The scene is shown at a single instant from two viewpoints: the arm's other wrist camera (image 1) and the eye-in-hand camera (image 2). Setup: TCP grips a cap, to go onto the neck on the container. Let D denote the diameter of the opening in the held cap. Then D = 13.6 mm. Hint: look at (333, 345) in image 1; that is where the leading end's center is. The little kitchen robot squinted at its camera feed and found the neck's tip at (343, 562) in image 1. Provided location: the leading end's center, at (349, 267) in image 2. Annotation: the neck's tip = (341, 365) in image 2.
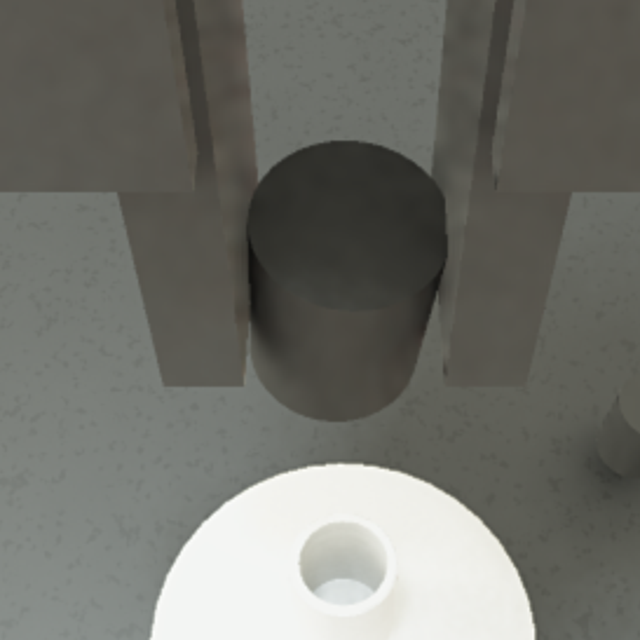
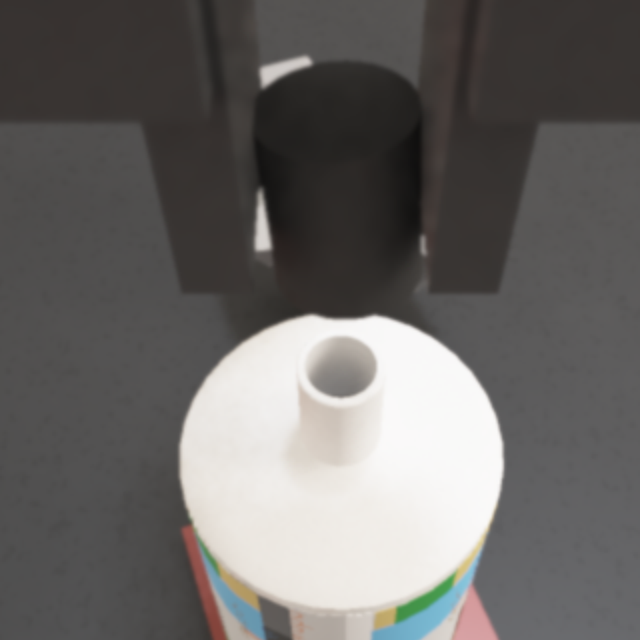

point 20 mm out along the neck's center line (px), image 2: (341, 282)

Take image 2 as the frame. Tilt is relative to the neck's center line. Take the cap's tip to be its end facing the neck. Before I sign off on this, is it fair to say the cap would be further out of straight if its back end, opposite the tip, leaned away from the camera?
Yes

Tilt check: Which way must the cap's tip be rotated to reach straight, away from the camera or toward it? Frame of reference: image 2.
The tip must be rotated 7° away from the camera.
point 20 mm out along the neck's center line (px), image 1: (343, 483)
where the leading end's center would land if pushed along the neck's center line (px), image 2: (347, 415)

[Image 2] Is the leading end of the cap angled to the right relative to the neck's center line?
yes

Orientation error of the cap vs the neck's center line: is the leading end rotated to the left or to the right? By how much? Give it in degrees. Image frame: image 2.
right, 4°

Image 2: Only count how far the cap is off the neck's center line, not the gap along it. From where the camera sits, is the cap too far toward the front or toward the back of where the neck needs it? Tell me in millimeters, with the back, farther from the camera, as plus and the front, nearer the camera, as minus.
-7.9 mm
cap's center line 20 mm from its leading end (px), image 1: (349, 231)
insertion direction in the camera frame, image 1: [0.00, 0.58, 0.81]
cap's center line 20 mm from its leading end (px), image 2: (336, 119)
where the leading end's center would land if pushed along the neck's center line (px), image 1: (336, 501)
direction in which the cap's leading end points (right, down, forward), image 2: [0.07, 0.72, 0.69]

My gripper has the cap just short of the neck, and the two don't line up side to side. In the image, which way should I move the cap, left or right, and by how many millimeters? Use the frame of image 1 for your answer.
Right, 0.8 mm

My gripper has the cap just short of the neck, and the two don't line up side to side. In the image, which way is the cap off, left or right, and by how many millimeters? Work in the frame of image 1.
Left, 0.8 mm

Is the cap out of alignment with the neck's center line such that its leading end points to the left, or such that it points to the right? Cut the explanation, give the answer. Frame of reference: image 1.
left
